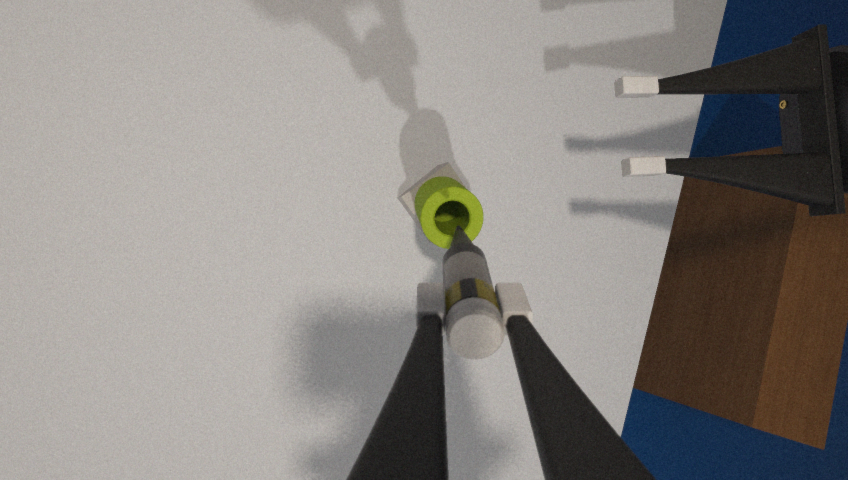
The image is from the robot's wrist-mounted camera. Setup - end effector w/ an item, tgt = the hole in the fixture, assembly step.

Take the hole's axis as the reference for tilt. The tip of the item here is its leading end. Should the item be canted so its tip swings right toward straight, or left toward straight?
Left

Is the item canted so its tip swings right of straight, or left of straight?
Right

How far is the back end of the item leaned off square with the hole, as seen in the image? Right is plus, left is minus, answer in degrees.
-6°

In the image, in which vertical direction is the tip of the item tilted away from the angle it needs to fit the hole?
Up

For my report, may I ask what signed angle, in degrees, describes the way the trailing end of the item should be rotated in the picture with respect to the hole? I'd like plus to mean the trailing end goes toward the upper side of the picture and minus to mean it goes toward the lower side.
+8°
